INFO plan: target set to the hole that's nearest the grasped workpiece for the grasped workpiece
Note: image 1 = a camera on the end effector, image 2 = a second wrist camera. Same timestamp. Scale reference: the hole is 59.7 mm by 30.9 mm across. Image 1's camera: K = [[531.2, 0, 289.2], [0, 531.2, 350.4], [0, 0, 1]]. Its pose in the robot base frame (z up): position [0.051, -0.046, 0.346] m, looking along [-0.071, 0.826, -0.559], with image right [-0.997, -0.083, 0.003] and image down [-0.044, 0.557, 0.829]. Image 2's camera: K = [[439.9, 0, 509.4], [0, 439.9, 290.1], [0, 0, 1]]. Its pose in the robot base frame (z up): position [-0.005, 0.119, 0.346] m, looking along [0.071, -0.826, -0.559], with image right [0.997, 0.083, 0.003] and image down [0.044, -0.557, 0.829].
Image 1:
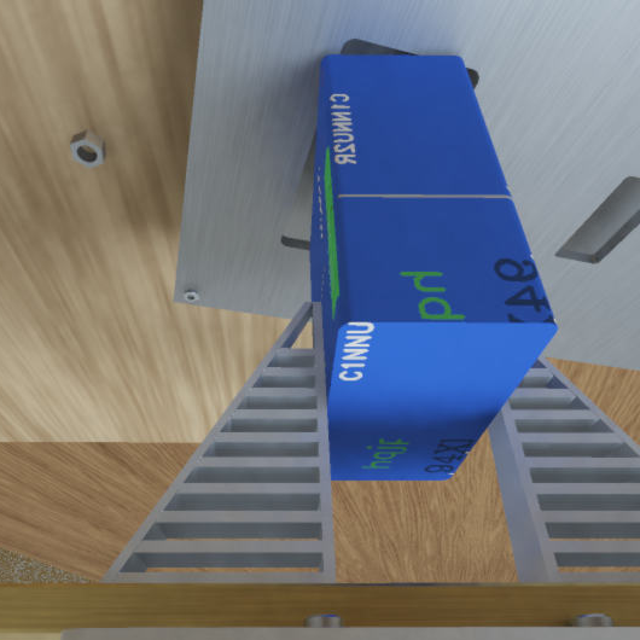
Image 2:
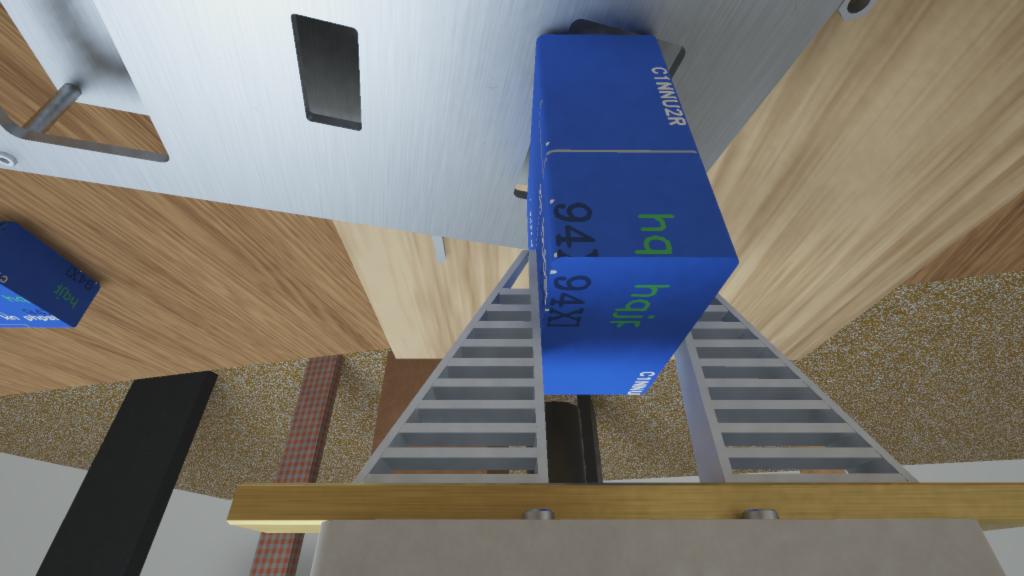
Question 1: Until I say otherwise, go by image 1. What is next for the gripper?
Twist the grasped workpiece 13 deg clockwise, as seen from its back end. Shift the grasped workpiece 1.9 mm to the left. Then guide it straight in.
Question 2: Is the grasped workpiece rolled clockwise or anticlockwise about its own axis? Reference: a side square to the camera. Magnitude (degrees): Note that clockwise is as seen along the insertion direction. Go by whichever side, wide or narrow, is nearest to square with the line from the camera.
15 deg clockwise
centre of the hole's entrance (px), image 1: (365, 172)
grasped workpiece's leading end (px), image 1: (373, 174)
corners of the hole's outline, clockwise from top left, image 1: (345, 35), (484, 72), (378, 262), (279, 245)
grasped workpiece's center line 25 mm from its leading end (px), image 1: (383, 246)
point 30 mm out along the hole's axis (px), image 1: (376, 259)
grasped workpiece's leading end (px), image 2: (580, 137)
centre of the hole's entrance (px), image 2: (586, 134)
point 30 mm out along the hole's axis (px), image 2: (598, 206)
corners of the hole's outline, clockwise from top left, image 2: (573, 16), (689, 47), (595, 211), (512, 196)
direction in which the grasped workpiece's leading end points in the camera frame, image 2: [0.00, -0.83, 0.56]
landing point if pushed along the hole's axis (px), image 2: (580, 134)
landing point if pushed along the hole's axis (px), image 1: (373, 171)
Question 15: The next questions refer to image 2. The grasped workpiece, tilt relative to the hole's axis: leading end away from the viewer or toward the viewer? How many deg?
0 deg
